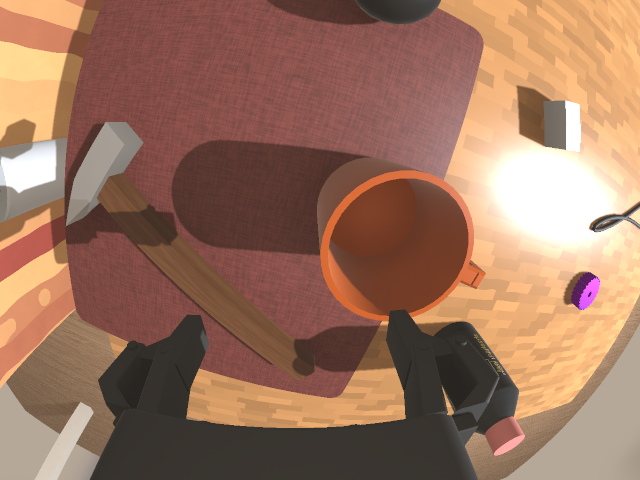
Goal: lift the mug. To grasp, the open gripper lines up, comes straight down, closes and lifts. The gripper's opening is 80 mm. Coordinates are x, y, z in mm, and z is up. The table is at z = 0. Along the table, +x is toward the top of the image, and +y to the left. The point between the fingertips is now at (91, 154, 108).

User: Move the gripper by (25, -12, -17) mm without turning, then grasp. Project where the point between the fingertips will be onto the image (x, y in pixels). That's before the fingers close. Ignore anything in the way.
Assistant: (322, 261)

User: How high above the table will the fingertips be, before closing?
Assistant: 91 mm

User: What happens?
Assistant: The fingers miss it, and close on air.

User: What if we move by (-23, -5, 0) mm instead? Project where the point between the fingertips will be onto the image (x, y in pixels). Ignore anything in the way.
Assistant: (307, 368)

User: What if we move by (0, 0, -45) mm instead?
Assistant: (298, 280)

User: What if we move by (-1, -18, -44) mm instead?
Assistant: (329, 282)

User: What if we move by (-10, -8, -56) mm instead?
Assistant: (312, 287)
